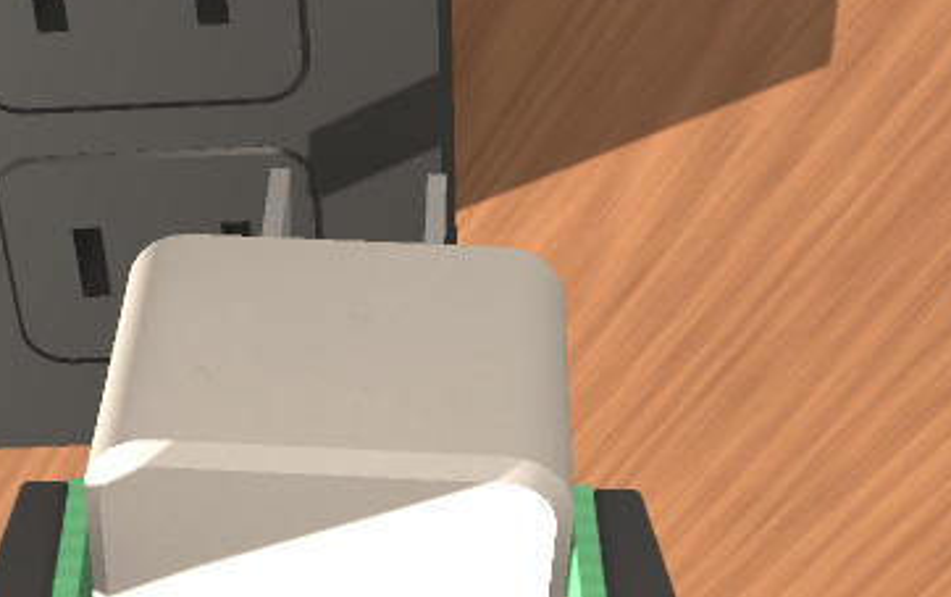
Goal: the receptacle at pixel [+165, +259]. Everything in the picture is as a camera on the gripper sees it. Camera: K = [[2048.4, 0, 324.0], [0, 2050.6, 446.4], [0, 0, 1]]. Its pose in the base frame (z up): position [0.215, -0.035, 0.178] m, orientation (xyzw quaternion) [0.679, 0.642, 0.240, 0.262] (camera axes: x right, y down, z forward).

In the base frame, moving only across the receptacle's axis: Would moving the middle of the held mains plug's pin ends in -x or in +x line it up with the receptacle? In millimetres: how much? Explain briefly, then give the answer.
Move right ≈ -15.8 mm, along [0.13, 0.99, 0.00]
Move away from the camera ≈ 9.3 mm, along [0.99, -0.13, 0.00]
x: -15.8 × 0.13 + 9.3 × 0.99 = 7.2 mm
Answer: +x, 7.2 mm
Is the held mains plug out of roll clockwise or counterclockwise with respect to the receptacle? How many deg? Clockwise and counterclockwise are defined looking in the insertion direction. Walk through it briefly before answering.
Across its tip, its midline runs from (272, 197) to (444, 204)
Matched to the receptacle, that would run from (272, 202) to (444, 199)
So it's rolled about 4° clockwise
Answer: Clockwise, 4°
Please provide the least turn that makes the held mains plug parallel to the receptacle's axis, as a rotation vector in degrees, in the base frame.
[-3, 0, 0]
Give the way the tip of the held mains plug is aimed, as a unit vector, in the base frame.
[0.00, 0.05, -1.00]
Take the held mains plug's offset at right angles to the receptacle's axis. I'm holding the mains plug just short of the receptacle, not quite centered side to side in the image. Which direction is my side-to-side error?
Rightward.
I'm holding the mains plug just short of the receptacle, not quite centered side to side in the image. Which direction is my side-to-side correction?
Leftward.
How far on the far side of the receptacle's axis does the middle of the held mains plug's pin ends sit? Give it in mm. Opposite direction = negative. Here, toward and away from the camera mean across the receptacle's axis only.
-9.3
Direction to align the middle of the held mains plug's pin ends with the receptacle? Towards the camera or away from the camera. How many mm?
Away, 9.3 mm
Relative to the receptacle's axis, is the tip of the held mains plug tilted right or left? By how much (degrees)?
Right, 3°
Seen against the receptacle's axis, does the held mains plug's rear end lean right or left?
Left
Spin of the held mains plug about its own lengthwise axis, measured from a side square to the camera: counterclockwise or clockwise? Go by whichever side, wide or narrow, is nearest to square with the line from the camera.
Counterclockwise
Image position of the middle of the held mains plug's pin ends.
(358, 200)
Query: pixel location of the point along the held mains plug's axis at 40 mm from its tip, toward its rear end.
(329, 540)
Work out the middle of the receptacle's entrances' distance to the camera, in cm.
17.7 cm
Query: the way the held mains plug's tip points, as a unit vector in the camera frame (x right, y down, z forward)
[0.06, -0.66, 0.75]
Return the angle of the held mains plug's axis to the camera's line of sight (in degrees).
35°
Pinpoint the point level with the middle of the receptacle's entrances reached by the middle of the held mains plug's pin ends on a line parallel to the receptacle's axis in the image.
(358, 181)
